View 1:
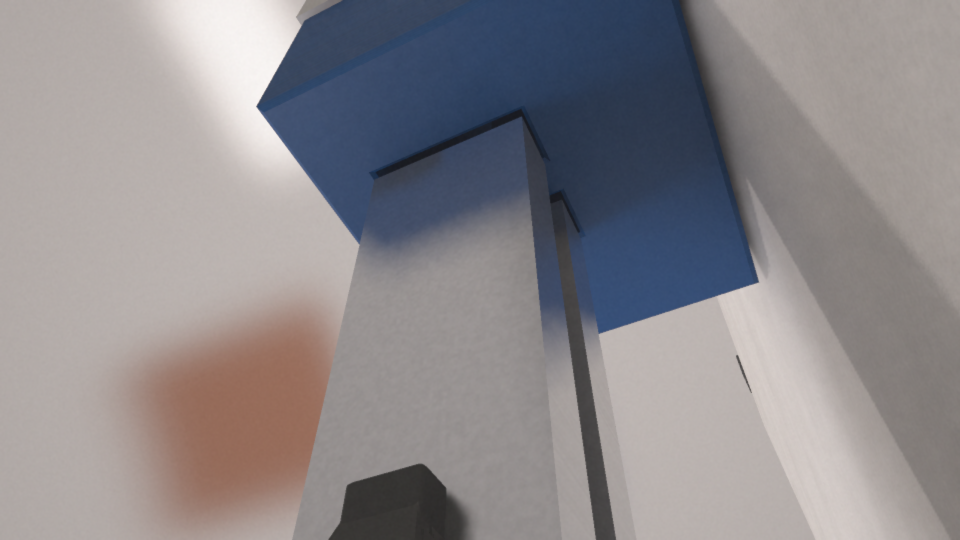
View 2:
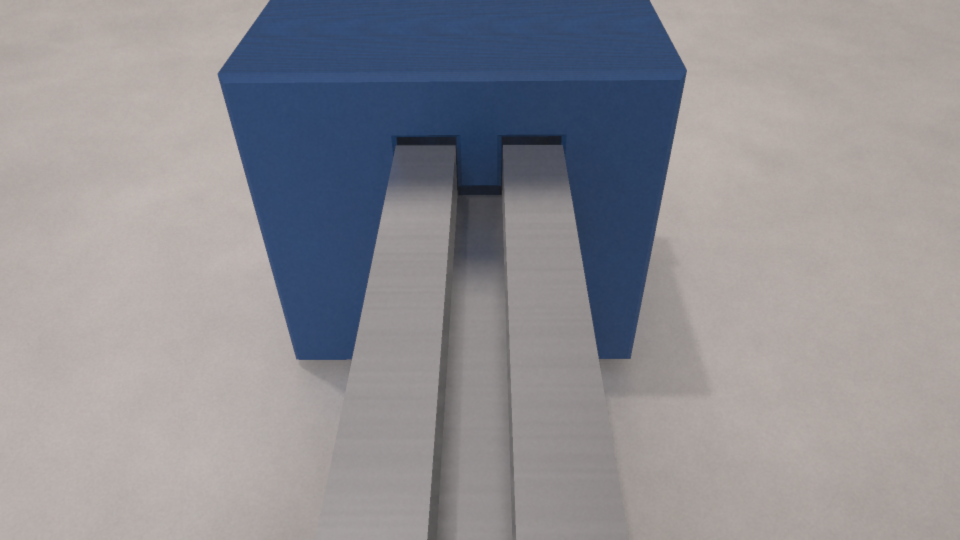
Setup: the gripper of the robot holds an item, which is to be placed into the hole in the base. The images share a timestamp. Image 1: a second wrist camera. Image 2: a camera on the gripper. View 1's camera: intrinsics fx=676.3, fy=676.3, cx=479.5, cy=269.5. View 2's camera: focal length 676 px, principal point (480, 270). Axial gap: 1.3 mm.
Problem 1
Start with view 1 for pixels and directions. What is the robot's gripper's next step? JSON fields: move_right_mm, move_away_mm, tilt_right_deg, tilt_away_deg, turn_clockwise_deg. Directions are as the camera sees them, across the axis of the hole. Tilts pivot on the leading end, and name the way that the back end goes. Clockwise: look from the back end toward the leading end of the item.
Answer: {"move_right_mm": 0.0, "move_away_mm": 0.1, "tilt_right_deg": 0, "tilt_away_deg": 0, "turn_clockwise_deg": 0}

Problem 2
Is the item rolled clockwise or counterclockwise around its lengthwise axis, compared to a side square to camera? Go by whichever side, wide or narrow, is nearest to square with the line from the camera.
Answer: counterclockwise
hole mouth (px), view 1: (481, 205)
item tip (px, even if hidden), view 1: (481, 208)
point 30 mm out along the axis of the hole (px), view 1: (481, 287)
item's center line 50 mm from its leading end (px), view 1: (480, 364)
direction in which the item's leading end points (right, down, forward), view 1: [0.00, -0.64, 0.77]
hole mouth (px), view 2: (479, 207)
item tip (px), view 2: (480, 210)
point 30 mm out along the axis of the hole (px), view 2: (478, 290)
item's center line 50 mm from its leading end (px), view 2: (477, 368)
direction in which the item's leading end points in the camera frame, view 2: [0.01, -0.65, 0.76]
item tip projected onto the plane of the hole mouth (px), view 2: (480, 207)
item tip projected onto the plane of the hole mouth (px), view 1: (481, 205)
